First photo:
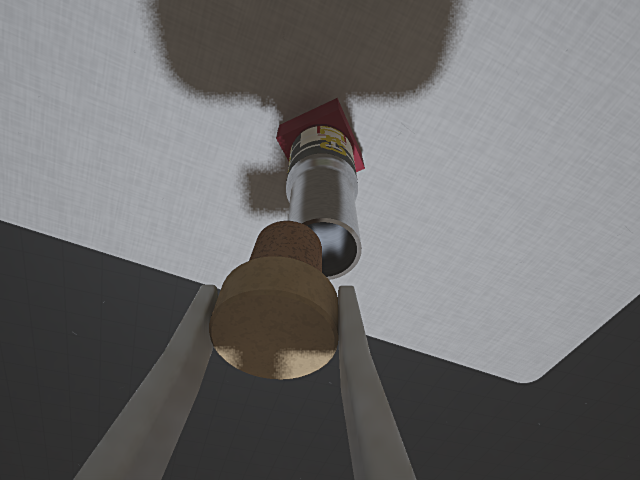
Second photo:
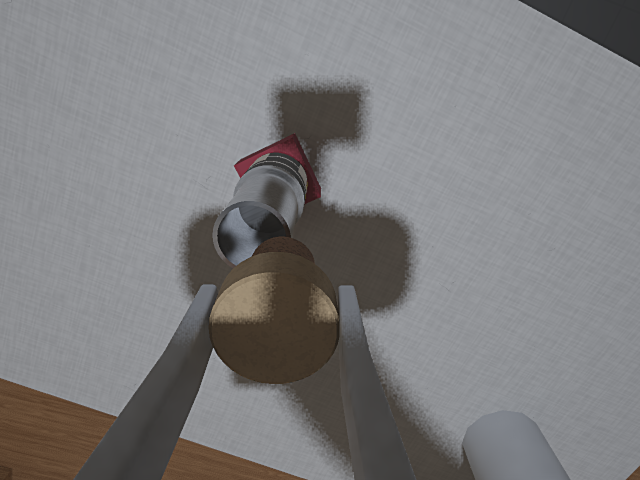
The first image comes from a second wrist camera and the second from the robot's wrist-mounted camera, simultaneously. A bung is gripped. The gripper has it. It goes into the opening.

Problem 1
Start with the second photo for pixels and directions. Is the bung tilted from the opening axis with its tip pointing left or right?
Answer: left
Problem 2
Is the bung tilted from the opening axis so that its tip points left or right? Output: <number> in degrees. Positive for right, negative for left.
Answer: -2.3
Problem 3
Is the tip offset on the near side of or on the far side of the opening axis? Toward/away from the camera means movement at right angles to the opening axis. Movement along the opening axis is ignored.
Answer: far side
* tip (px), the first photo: [288, 248]
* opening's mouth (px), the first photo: [323, 250]
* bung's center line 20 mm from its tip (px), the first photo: [282, 285]
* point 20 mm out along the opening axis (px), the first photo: [323, 284]
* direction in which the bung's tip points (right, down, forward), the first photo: [0.04, -0.57, 0.82]
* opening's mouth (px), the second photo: [251, 238]
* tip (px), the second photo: [282, 266]
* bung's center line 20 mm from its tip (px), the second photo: [279, 292]
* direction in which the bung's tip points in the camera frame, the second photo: [-0.03, -0.36, 0.93]
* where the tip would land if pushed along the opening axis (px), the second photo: [284, 257]
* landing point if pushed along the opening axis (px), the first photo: [290, 234]
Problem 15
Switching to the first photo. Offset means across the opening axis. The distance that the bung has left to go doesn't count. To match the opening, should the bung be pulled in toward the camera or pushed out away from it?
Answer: Pushed out
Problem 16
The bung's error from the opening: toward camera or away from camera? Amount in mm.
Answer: Toward camera, 7.0 mm.
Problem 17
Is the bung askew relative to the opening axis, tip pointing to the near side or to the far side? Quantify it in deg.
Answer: 0.2 degrees to the near side
